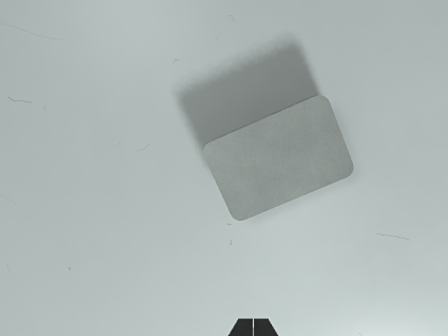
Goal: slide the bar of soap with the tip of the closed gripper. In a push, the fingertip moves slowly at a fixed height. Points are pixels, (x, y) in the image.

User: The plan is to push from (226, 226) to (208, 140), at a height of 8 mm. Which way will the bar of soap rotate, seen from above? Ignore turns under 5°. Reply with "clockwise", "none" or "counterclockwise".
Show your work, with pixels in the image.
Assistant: In the image, it goes mostly up.
The center of mass is at (277, 157).
The push's line passes left of the center of mass.
Pushing up, left of the center of mass, turns it clockwise.
Answer: clockwise
